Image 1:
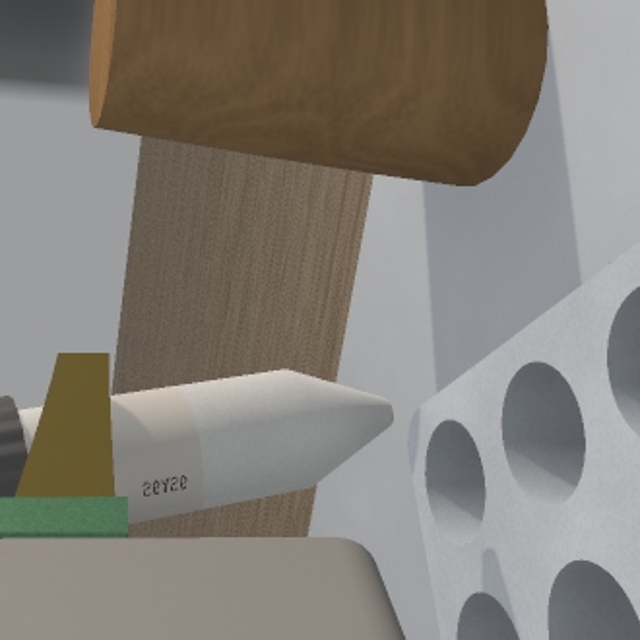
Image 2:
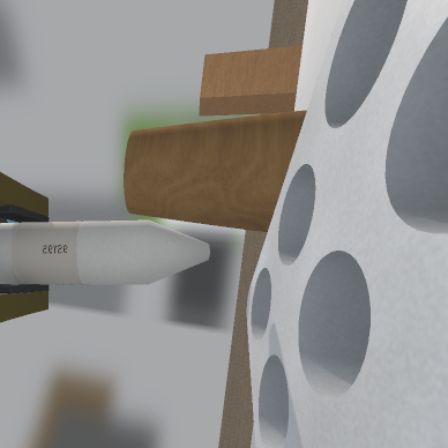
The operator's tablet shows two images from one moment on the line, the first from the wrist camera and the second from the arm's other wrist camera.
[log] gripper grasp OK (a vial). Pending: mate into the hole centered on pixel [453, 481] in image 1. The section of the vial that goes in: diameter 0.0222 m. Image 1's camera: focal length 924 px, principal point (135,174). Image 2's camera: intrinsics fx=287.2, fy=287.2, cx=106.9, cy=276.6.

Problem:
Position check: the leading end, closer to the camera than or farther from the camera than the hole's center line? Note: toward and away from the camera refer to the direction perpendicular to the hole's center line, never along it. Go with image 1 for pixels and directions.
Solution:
Closer
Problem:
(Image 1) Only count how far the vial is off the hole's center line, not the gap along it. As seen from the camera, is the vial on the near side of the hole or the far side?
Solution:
near
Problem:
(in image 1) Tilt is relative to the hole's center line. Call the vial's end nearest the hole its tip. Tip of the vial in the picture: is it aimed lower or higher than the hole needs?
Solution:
higher
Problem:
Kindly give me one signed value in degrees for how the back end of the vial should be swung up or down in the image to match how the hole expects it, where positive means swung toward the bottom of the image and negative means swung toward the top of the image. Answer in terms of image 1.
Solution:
-11°
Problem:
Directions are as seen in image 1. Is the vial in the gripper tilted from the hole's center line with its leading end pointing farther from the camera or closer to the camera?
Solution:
Farther
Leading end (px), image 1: (385,411)
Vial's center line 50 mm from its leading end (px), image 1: (144,454)
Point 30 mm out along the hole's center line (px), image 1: (314,478)
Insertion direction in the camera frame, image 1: [0.98, 0.07, 0.16]
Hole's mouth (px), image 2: (260,305)
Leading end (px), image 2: (207,252)
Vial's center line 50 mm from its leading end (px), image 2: (63,253)
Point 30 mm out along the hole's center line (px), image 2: (167,293)
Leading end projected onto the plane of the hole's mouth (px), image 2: (267,257)
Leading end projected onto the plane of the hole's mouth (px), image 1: (471,415)
